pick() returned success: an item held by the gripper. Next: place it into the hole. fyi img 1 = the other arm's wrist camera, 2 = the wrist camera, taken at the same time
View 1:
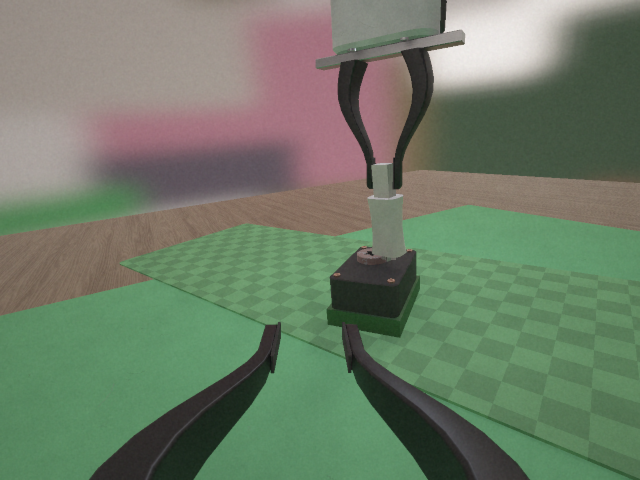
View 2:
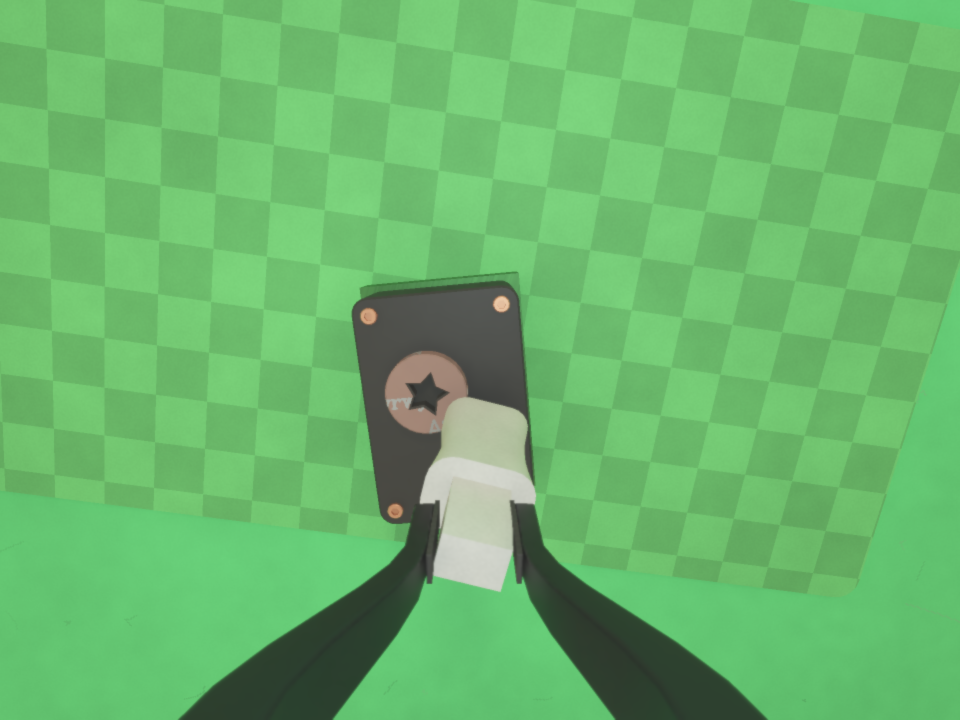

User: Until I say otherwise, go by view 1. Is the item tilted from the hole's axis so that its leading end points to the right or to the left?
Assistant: Right
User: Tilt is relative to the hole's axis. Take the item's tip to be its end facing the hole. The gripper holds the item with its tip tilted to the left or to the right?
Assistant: The tip is tilted to the right.
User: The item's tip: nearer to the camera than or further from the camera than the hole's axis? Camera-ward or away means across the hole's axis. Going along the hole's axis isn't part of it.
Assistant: Nearer
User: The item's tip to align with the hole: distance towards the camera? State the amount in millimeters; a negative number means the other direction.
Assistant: -15.0
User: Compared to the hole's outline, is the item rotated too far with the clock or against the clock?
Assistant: with
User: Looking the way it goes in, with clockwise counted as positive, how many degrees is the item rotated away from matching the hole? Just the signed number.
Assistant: +20
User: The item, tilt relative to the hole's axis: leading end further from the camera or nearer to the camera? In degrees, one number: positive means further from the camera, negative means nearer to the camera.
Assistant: 1
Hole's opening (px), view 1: (372, 253)
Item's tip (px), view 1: (389, 258)
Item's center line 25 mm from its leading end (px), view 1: (387, 227)
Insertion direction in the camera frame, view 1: [0.08, 0.95, 0.29]
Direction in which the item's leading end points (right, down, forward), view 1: [0.13, 0.94, 0.30]
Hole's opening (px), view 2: (426, 394)
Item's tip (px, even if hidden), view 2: (484, 424)
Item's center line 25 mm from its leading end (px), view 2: (481, 457)
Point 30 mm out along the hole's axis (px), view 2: (413, 426)
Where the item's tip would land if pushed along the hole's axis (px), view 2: (484, 423)
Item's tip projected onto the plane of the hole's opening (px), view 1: (389, 259)
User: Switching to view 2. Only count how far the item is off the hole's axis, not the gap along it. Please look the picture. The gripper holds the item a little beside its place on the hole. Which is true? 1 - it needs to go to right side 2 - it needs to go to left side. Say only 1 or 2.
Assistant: 2
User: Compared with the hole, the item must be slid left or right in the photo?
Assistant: Left
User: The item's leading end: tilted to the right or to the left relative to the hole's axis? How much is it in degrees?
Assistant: 2° right
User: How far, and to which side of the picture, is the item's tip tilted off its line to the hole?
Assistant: 2° to the right
